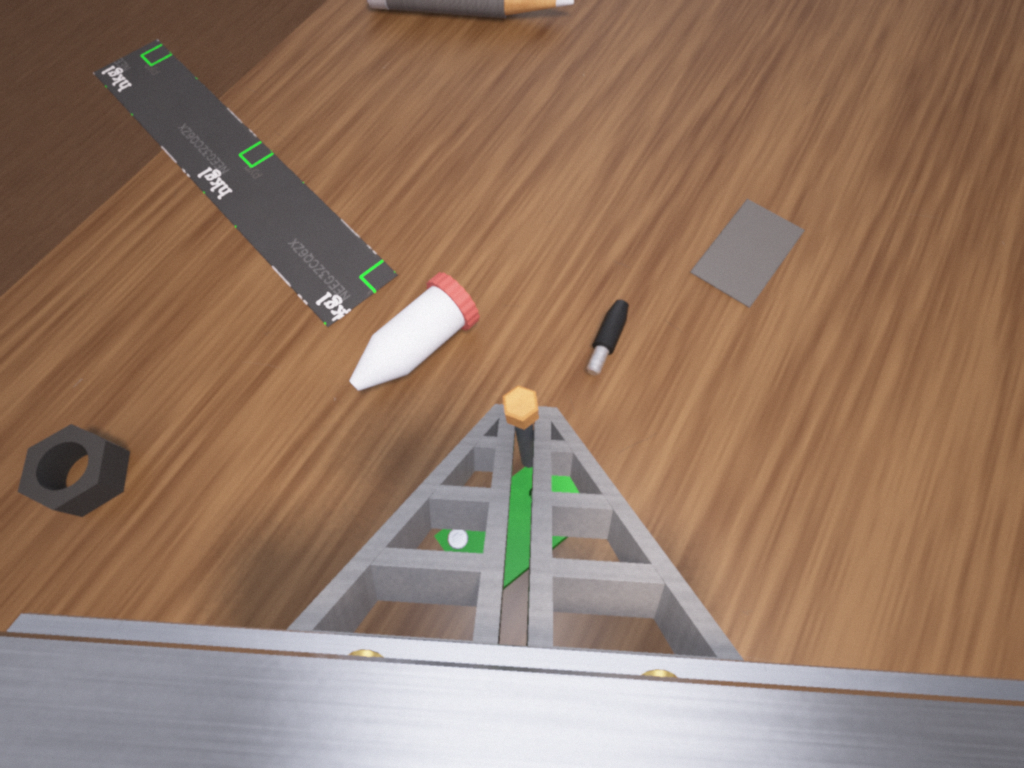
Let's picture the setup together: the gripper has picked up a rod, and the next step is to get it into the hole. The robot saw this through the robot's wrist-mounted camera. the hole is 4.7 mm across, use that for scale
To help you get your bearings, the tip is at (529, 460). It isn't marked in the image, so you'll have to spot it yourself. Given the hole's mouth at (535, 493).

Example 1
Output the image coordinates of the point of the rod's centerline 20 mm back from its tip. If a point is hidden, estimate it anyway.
(525, 436)
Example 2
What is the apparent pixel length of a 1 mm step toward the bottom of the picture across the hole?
3.1
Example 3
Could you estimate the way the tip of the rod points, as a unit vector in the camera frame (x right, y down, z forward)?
[0.07, 0.40, 0.92]
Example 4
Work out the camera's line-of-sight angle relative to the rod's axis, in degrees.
16
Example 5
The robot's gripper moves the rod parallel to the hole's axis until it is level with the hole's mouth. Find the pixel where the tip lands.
(526, 493)
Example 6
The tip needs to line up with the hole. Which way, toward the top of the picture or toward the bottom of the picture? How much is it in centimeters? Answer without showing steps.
0.0 cm
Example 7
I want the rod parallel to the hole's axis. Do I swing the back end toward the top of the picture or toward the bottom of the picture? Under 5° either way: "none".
none
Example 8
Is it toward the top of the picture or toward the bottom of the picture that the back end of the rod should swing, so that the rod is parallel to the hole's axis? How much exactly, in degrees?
0°
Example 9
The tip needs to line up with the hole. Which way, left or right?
right
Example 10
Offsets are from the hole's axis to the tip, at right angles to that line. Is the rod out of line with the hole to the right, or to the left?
left
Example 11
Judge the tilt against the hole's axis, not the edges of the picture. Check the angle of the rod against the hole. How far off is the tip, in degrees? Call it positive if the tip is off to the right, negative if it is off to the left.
+4°
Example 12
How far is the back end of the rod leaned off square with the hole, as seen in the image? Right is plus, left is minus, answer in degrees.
-4°
